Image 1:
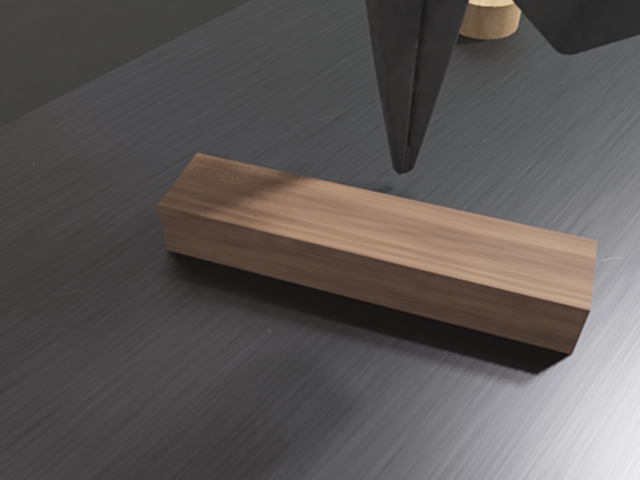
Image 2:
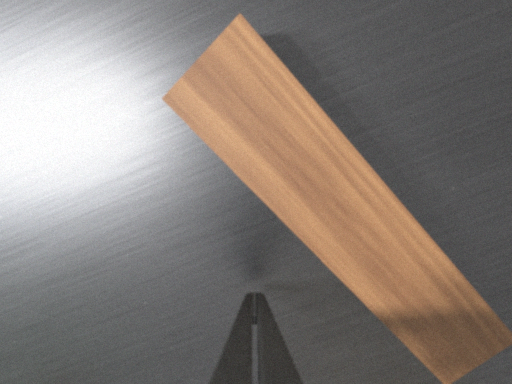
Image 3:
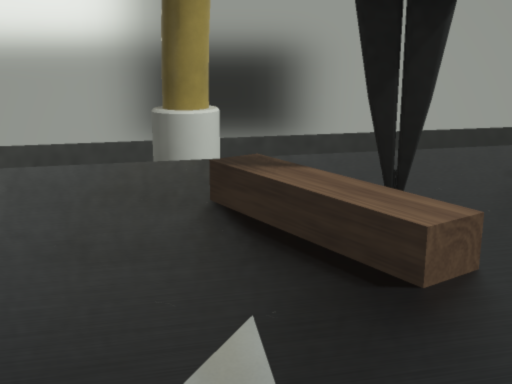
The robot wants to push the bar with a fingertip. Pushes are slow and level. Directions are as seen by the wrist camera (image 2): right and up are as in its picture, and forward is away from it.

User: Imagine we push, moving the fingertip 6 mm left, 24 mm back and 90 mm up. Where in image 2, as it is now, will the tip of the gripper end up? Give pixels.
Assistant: (241, 105)

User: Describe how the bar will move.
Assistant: It slides, and turns clockwise by about 15° (seen from above).
